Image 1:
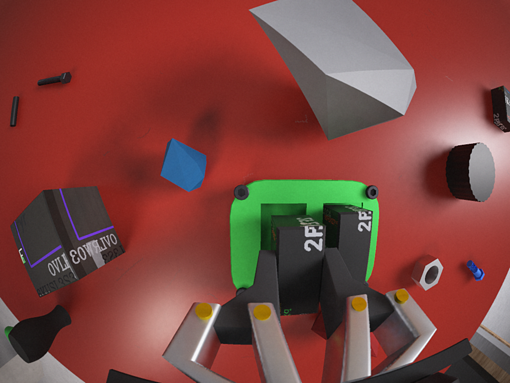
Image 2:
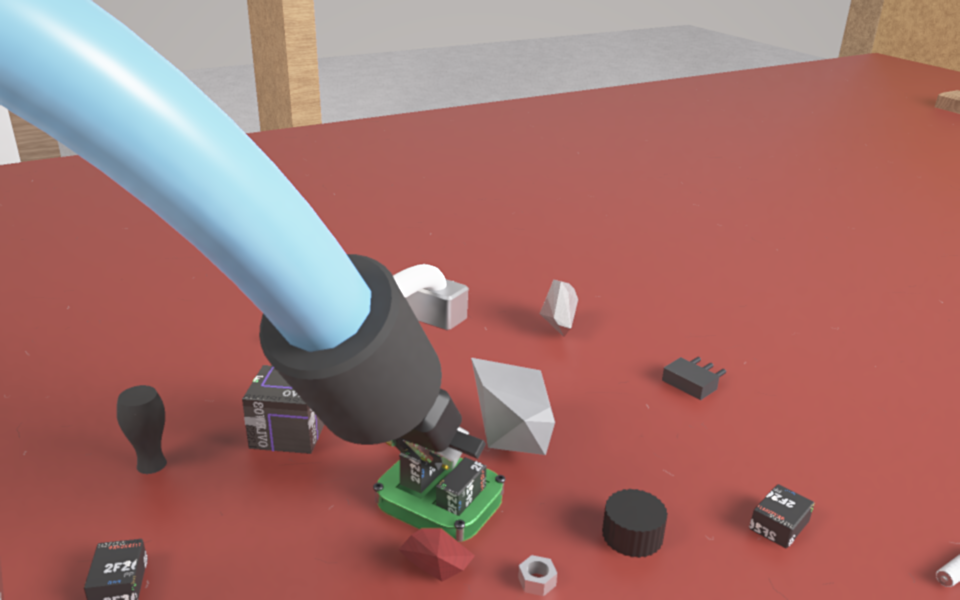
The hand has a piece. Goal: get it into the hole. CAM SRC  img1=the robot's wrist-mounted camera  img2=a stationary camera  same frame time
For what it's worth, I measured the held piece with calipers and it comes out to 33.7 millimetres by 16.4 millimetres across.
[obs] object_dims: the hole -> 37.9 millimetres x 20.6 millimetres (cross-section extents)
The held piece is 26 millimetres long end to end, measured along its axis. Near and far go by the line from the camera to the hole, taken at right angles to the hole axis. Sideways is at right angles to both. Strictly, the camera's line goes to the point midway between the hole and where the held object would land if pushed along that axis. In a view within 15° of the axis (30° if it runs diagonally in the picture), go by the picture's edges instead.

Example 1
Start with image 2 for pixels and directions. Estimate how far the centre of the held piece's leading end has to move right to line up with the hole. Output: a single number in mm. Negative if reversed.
0

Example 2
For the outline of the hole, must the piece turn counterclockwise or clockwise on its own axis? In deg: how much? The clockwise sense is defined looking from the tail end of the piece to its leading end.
0°

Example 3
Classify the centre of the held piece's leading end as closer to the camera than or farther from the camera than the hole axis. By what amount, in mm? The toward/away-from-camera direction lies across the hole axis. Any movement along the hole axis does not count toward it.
3 mm closer

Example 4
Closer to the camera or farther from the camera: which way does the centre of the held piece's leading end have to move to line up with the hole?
Farther

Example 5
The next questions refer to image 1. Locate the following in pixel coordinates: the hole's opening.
x=283, y=244

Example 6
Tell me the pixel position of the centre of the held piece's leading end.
x=288, y=252

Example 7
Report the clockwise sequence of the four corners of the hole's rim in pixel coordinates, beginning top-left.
x=260, y=203, x=306, y=203, x=302, y=280, x=260, y=282

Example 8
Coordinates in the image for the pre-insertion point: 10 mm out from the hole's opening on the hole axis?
x=286, y=251

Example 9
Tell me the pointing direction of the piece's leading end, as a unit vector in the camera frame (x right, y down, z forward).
[0.00, -0.05, 1.00]

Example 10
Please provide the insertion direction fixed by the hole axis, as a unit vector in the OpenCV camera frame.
[0.00, -0.06, 1.00]

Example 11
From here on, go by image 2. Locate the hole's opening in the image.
x=424, y=476

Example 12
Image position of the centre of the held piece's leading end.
x=425, y=475

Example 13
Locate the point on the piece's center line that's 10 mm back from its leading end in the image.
x=425, y=463

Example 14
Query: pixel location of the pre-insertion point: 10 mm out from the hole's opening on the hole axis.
x=424, y=464

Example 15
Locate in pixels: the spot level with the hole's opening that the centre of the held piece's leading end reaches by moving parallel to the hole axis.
x=425, y=479

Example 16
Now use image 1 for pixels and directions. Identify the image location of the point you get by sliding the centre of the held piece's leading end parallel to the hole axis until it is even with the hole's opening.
x=287, y=249

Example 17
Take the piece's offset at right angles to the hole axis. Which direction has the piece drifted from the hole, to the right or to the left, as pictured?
It has drifted to the right.

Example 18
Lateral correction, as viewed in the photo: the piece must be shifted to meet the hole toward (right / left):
Left
